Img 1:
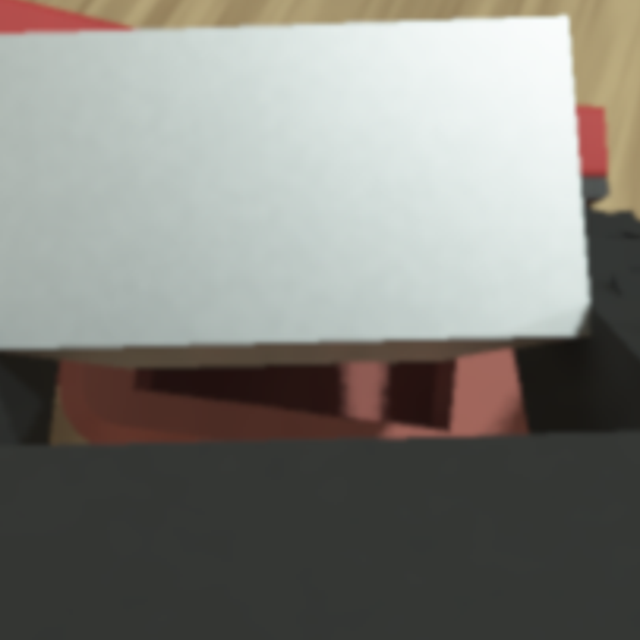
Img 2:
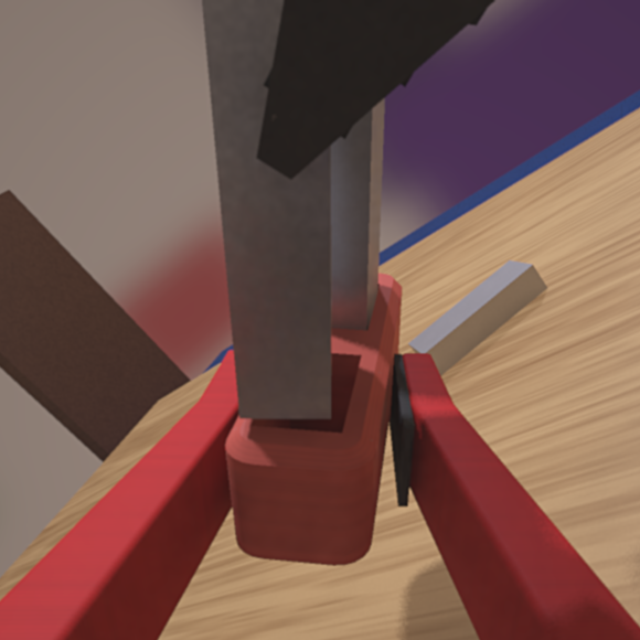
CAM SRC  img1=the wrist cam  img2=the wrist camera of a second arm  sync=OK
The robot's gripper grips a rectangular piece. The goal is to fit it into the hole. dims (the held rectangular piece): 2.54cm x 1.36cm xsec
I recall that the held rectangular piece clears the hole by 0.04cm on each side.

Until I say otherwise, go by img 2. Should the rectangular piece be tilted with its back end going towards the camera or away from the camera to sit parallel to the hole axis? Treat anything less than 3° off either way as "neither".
neither
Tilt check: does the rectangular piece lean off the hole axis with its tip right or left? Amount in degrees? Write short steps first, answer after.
Tip at (290, 376)
50 mm back along its center line: (276, 30)
If it were straight, that would be at (275, 30)
The difference has a component of 1.0 px right
At about 8.03 px/mm, that's 1.0 / 8.03 = 0.1 mm
Its back end leans asin(0.1 / 50) = 0° that way
So: 0°
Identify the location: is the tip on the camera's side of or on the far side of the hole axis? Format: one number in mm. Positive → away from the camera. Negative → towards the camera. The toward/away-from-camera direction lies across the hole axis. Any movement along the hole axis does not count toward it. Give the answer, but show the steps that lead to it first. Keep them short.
Tip at (290, 376), hole at (311, 386)
Gap along the axis ≈ 2.8 mm
Pushed straight in, it lands at (290, 391)
Its miss has a component of 3.8 px towards the camera
Scale that way ≈ 2.99 px/mm
Offset = 3.8 / 2.99 = 1.3 mm
So: -1.3
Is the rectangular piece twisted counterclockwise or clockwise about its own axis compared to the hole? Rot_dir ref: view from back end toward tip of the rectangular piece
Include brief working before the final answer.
Across its tip, its midline runs from (249, 376) to (331, 377)
Matched to the hole, that would run from (250, 373) to (330, 380)
So it's rolled about 9° counterclockwise
So: counterclockwise
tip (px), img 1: (281, 279)
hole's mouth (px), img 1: (300, 322)
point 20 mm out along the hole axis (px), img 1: (303, 310)
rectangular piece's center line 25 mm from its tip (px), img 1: (281, 254)
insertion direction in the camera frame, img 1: [0.04, 0.25, 0.97]
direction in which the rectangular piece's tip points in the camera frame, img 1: [0.03, 0.25, 0.97]
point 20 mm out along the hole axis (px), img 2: (309, 275)
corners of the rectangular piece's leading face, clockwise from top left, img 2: (256, 342), (331, 343), (331, 418), (239, 418)
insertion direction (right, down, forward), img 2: [-0.03, 0.85, 0.52]
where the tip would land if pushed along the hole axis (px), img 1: (281, 281)
